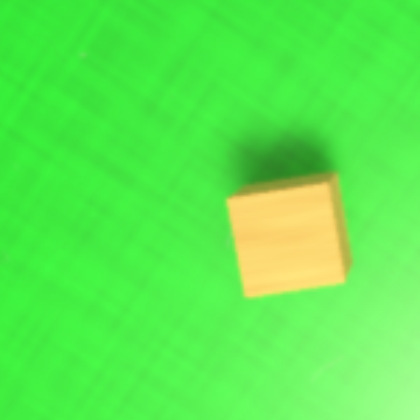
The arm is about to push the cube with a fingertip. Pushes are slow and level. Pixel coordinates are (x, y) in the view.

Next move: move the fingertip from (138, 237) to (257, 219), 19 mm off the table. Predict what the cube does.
It slides, and turns clockwise by about 20° (seen from above).
